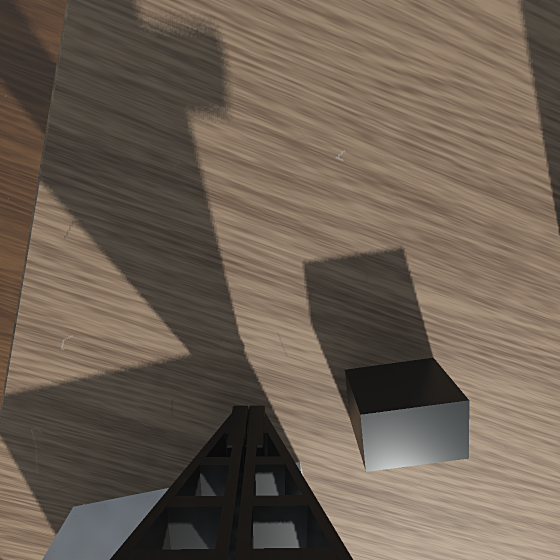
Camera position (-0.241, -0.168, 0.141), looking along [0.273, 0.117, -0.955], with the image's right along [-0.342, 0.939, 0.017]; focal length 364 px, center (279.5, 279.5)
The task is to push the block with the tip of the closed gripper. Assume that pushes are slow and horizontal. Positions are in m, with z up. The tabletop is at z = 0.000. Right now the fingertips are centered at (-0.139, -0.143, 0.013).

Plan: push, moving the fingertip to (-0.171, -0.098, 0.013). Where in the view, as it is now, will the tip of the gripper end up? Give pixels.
(378, 394)

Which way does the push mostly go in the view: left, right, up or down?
right

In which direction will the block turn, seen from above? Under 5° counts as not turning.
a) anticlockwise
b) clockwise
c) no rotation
b
